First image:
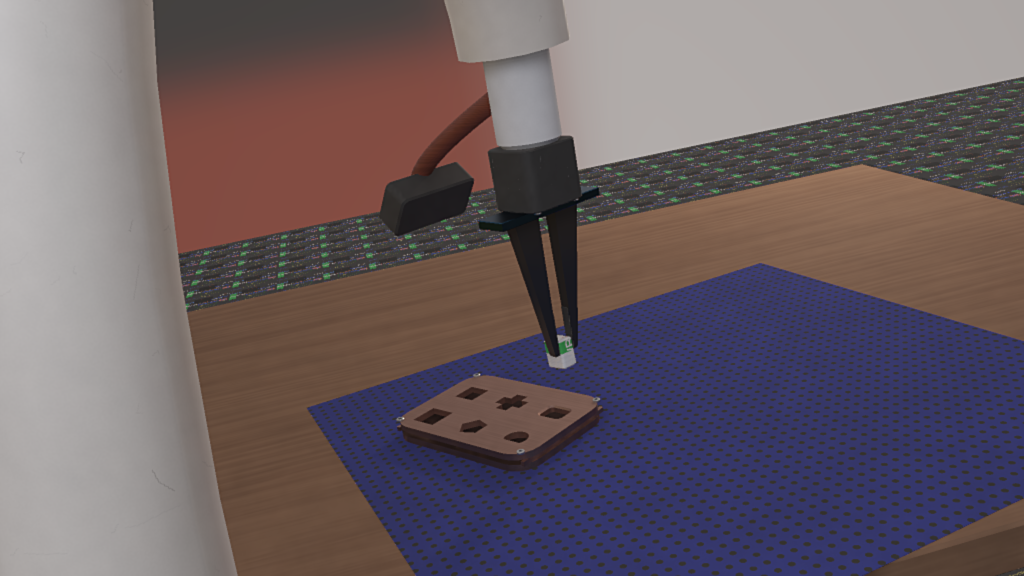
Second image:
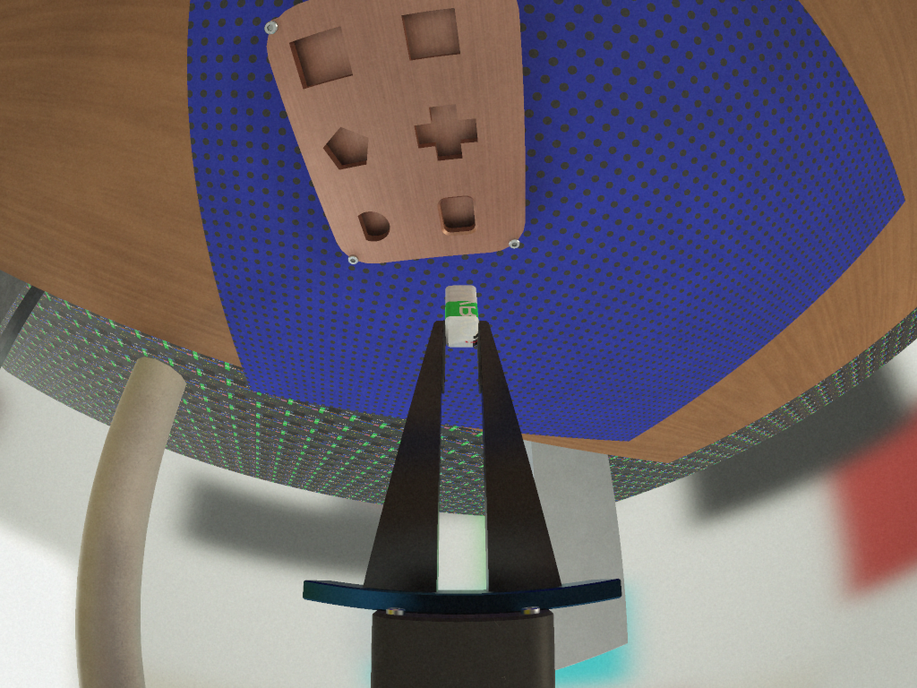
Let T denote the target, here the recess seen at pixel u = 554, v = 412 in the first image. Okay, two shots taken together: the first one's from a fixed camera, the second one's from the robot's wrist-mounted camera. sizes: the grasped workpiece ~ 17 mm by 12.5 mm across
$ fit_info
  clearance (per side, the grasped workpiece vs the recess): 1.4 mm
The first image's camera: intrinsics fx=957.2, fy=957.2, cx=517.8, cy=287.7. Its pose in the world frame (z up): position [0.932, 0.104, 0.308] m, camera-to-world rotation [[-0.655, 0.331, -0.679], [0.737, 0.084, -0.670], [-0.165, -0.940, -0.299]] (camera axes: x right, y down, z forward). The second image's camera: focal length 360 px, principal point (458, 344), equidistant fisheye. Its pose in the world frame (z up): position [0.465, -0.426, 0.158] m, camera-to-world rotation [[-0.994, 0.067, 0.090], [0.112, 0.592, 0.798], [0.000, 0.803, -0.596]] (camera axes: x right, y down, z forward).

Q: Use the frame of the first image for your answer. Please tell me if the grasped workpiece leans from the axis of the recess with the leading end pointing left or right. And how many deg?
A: right, 3.1°
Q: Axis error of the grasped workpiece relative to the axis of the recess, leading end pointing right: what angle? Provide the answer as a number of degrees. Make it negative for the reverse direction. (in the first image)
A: 3.1
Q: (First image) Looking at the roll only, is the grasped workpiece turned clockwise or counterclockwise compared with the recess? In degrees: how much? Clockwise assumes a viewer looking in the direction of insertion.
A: clockwise, 6.4°
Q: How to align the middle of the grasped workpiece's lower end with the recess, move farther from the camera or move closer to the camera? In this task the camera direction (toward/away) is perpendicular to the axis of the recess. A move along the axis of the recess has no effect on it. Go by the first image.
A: farther
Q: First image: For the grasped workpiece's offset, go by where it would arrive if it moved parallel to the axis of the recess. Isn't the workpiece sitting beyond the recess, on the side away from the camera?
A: No
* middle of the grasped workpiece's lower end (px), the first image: (563, 365)
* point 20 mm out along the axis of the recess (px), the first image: (550, 386)
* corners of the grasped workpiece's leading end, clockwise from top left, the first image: (550, 367), (561, 362), (575, 363), (565, 369)
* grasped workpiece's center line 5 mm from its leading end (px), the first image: (561, 358)
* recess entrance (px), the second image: (458, 216)
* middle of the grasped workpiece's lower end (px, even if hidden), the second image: (460, 299)
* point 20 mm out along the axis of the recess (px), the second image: (458, 241)
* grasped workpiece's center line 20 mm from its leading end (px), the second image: (461, 333)
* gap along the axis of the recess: 39 mm
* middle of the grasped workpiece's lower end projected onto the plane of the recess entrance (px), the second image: (460, 243)
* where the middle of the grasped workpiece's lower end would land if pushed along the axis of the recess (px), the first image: (571, 416)
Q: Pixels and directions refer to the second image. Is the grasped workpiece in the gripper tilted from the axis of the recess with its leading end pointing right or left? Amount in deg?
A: left, 1.1°
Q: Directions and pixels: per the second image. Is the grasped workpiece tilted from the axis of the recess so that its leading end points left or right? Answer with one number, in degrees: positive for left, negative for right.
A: 1.1
